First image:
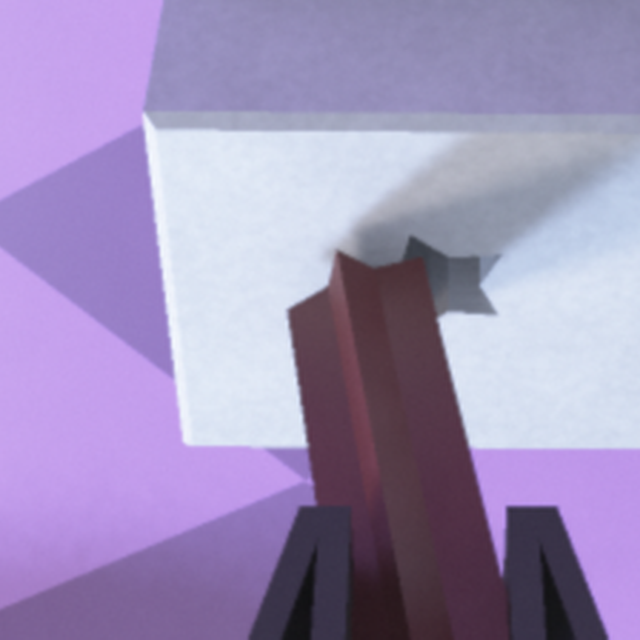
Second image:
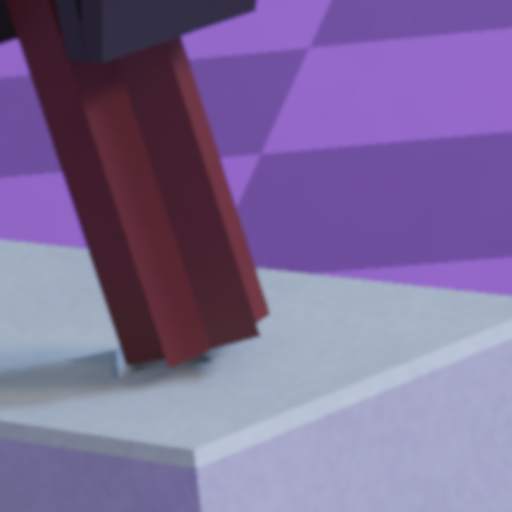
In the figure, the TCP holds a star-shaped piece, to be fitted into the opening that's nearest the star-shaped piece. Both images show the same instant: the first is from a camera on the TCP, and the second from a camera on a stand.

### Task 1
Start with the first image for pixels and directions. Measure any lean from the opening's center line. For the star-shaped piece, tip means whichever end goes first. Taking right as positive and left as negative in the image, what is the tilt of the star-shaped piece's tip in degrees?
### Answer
-11°
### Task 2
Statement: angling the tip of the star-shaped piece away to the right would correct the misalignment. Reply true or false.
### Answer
true
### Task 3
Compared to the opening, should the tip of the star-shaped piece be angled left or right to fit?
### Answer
Right.
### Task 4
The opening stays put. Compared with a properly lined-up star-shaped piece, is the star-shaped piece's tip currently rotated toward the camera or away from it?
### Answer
The tip is rotated 5° away from the camera.
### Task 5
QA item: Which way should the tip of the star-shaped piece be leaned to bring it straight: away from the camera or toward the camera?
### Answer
The tip should be leaned 5° toward the camera.
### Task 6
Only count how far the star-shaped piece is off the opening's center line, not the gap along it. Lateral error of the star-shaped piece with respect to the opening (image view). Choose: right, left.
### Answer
Left
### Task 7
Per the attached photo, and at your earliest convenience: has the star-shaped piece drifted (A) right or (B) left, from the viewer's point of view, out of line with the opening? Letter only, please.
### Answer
B
